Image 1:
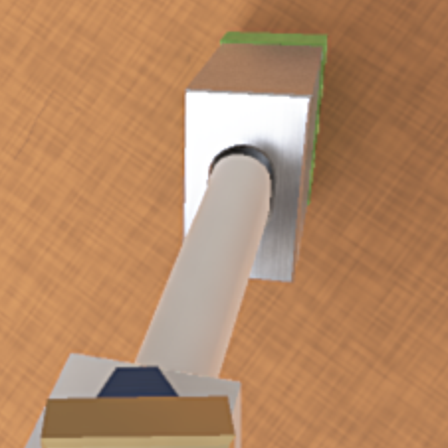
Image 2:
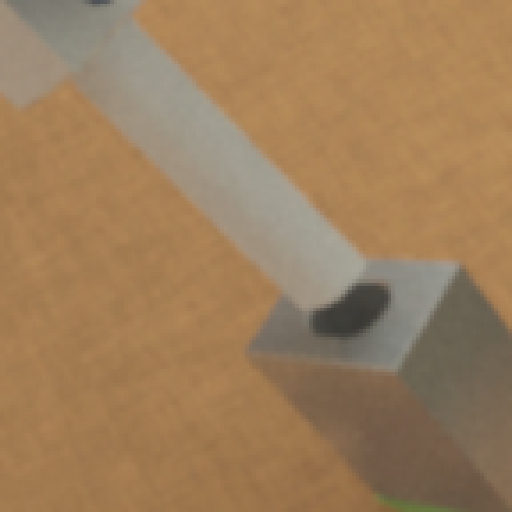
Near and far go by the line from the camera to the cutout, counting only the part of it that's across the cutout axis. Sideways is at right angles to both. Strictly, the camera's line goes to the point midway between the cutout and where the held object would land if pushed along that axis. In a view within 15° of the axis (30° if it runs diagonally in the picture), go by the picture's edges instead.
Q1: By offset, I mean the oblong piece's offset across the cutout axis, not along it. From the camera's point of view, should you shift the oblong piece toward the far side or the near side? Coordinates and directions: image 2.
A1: The far side
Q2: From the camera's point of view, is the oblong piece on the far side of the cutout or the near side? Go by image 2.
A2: The near side
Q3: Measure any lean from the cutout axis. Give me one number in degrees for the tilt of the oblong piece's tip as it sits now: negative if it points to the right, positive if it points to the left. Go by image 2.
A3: -4°
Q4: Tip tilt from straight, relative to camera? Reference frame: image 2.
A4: 16° toward the camera.
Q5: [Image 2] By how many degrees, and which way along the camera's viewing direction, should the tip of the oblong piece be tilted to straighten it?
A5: 16° away from the camera
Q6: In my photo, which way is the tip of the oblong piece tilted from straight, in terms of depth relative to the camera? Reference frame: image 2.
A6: Toward the camera
